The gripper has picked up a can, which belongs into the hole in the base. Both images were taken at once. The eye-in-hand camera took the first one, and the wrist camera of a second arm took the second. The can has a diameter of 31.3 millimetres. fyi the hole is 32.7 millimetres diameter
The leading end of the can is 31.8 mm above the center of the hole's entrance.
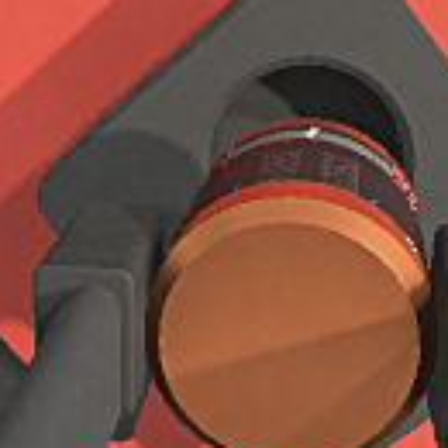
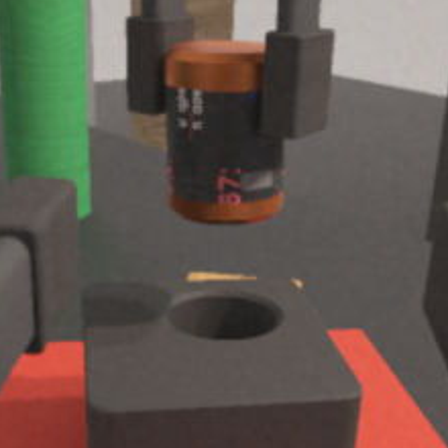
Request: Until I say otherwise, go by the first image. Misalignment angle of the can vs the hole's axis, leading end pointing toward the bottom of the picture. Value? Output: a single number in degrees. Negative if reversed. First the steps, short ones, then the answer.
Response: Leading end at [305, 228]
30 mm back along its center line: [294, 304]
If it were straight, that would be at [303, 302]
The difference has a component of 3.1 px toward the bottom of the picture
At about 8.2 px/mm, that's 3.1 / 8.2 = 0.4 mm
Its tail end leans asin(0.4 / 30) = 1° that way, so its leading end points toward the top of the picture
Final answer: -1
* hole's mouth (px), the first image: [306, 168]
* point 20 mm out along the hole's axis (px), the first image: [305, 198]
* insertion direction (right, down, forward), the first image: [0.05, -0.42, 0.91]
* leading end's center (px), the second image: [225, 209]
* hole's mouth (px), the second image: [222, 313]
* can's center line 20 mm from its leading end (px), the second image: [225, 137]
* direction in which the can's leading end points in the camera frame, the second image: [0.00, 0.90, 0.43]
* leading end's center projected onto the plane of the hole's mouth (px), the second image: [221, 314]
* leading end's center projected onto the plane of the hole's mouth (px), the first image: [306, 174]
